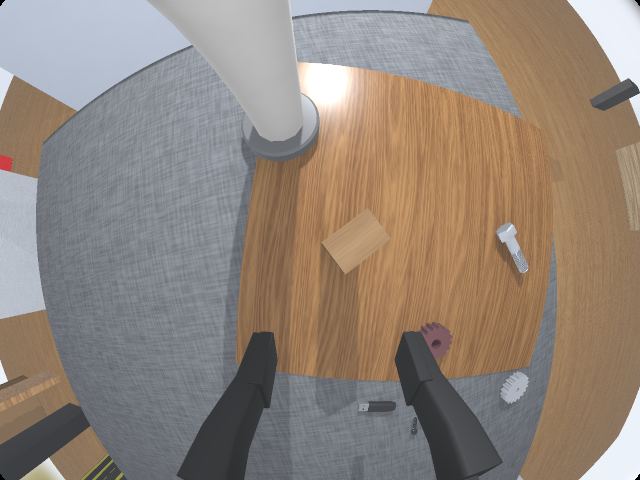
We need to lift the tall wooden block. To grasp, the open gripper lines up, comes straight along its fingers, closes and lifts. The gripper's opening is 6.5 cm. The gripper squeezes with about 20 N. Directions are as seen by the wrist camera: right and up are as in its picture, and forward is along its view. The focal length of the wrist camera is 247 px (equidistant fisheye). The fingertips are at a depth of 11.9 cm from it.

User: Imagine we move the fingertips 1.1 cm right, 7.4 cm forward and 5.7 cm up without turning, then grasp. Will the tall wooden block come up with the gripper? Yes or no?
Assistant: Yes

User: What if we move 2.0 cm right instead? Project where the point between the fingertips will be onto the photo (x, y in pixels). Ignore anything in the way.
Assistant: (374, 347)

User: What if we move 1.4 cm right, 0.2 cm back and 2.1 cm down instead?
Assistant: (363, 382)
